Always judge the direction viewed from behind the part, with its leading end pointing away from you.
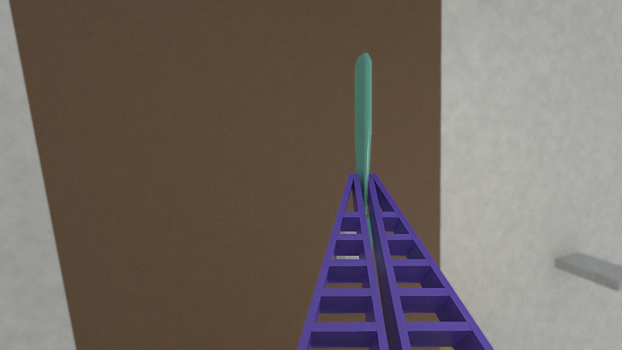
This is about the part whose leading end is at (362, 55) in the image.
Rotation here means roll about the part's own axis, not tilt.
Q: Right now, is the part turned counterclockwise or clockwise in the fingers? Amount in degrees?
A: clockwise, 18°
